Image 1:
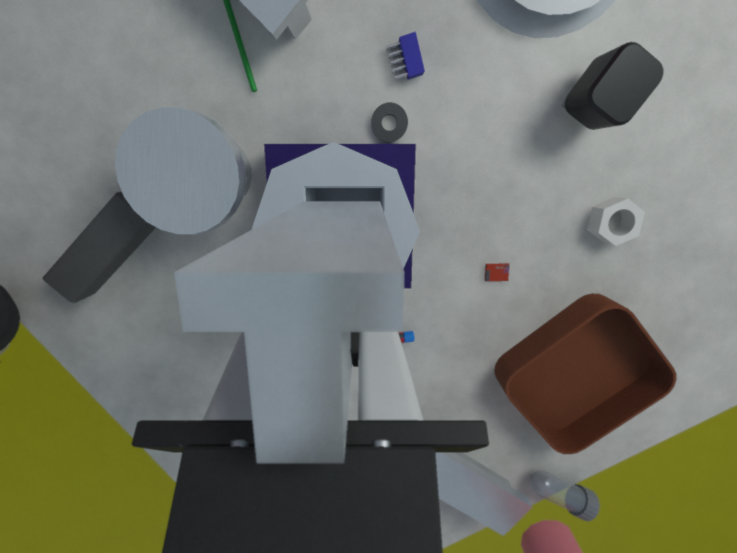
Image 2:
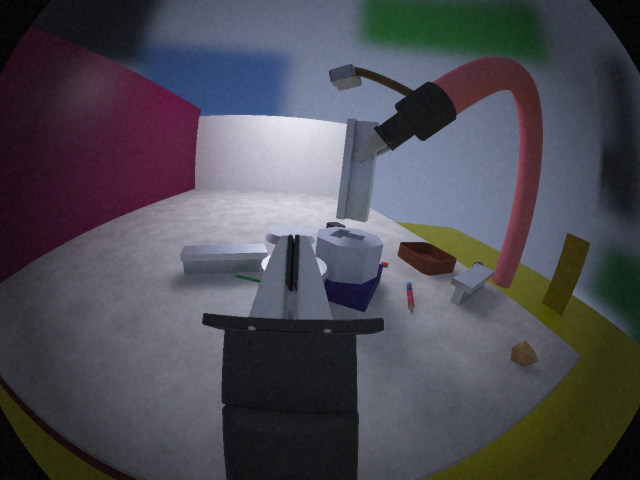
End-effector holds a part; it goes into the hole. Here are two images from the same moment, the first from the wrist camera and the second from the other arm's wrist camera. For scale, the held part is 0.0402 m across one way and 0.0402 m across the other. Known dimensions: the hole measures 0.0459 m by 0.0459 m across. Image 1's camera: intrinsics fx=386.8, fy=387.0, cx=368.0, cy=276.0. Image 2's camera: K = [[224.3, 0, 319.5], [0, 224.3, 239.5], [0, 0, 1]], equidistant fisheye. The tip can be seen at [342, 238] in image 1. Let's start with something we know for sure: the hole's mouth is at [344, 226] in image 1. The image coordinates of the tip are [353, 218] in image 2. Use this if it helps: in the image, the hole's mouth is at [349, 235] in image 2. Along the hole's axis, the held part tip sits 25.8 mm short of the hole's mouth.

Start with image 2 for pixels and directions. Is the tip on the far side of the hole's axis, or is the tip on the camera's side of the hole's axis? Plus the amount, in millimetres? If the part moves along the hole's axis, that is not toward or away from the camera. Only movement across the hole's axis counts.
Camera's side, 0.3 mm
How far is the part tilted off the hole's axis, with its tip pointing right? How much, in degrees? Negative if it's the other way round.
0
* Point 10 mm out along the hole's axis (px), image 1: [343, 229]
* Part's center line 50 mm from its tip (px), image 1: [335, 260]
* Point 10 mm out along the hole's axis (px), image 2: [350, 228]
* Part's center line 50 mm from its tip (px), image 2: [358, 185]
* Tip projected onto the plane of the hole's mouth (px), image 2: [350, 235]
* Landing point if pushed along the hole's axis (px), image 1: [345, 231]
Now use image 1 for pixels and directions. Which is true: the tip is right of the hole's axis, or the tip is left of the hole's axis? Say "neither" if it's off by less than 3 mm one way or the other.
neither
